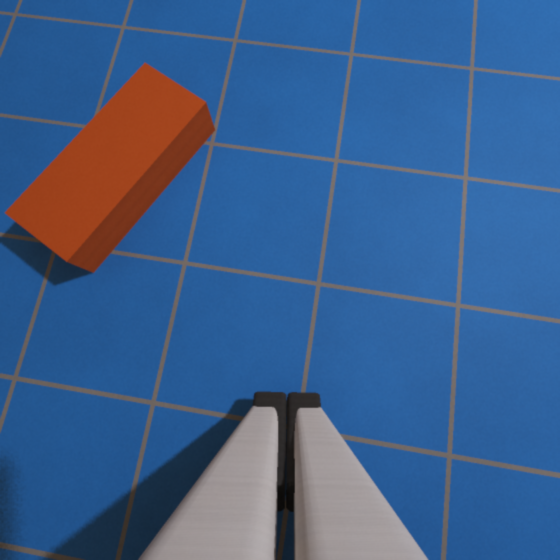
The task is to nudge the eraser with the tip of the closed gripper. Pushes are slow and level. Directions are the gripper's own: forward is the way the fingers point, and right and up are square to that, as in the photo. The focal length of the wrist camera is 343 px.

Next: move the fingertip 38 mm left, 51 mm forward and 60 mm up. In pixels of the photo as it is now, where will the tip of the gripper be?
[167, 135]

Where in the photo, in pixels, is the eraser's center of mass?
[119, 167]

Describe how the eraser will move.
It slides, and turns counterclockwise by about 25° (seen from above).

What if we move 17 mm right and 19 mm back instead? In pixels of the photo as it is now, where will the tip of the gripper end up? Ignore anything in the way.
[368, 480]
